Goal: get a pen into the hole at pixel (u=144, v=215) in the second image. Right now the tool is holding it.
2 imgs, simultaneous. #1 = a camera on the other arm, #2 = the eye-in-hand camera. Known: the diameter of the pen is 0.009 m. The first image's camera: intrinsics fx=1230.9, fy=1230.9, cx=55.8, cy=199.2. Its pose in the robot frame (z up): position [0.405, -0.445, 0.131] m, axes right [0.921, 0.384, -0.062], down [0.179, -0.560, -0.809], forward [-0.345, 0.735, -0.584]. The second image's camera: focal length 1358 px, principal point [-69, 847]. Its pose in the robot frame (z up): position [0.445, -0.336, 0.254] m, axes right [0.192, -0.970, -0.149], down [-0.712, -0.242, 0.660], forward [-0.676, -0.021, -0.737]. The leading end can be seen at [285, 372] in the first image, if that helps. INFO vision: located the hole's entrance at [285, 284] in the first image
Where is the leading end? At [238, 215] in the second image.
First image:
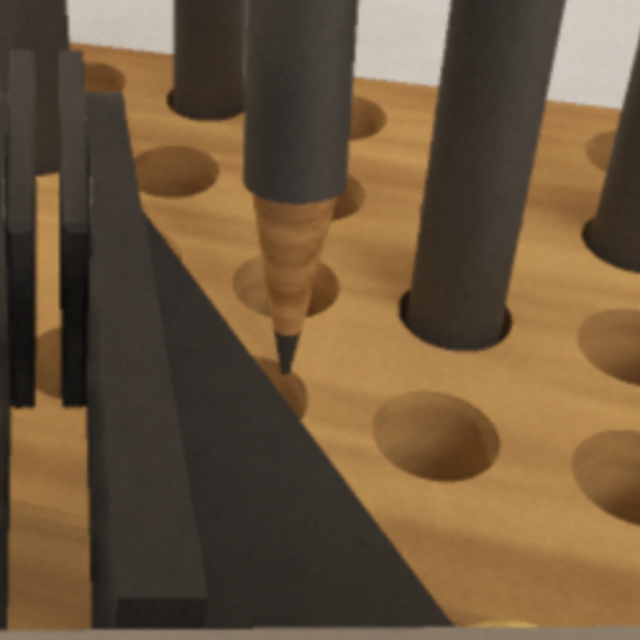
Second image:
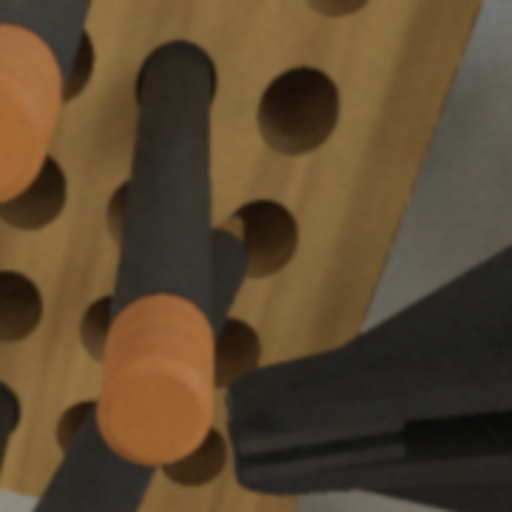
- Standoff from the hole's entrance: 0.2 mm

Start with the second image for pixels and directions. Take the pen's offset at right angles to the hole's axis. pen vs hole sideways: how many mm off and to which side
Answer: 13.2 mm, right

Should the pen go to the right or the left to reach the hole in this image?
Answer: The left
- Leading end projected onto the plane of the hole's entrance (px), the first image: [285, 374]
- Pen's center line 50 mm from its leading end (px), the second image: [166, 355]
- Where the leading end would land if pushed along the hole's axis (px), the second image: [238, 215]
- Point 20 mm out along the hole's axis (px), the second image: [138, 263]

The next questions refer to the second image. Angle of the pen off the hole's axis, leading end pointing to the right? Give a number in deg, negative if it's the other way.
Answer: 10.3

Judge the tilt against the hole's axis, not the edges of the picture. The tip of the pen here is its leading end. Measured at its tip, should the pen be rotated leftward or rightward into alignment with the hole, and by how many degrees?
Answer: Leftward, 10.3°
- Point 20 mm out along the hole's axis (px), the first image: [295, 119]
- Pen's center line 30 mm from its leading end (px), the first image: [299, 70]
